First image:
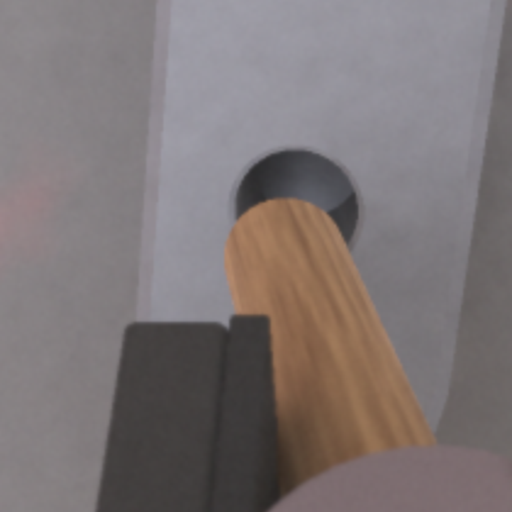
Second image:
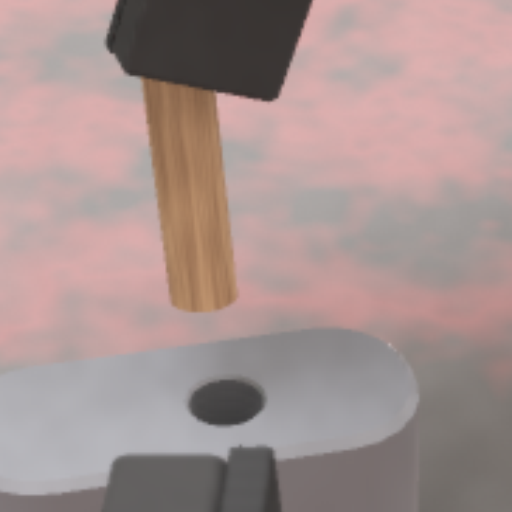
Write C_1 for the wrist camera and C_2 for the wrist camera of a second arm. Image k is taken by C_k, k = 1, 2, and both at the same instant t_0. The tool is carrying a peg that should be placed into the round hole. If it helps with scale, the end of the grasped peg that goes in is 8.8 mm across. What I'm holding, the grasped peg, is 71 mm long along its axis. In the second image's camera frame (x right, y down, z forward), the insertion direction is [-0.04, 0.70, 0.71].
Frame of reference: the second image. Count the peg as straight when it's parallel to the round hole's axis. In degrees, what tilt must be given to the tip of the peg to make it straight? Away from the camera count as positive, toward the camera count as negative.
+9.6°
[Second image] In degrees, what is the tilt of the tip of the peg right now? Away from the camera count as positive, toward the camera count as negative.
-9.6°
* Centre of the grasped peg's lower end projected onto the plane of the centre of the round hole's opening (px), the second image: [212, 402]
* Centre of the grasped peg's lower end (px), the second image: [204, 297]
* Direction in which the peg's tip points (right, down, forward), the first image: [-0.15, -0.43, 0.89]
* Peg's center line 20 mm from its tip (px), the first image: [319, 357]
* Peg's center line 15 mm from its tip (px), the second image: [190, 189]
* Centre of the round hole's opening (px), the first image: [296, 212]
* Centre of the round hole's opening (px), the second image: [225, 400]
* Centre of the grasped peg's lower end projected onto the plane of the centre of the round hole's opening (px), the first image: [297, 190]
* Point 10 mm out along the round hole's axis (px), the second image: [221, 341]
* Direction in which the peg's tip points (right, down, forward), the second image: [0.02, 0.81, 0.59]
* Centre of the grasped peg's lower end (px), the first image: [284, 257]
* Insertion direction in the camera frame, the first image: [0.02, -0.43, 0.90]
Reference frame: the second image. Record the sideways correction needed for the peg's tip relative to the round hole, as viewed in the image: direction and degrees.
Left, 1.9°
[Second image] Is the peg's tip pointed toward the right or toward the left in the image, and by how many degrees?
Toward the right, 1.9°
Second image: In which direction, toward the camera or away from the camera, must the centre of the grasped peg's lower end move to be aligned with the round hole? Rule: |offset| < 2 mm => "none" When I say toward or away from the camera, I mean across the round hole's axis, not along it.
none
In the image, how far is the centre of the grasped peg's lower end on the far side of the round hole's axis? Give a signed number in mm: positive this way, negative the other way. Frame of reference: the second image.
0
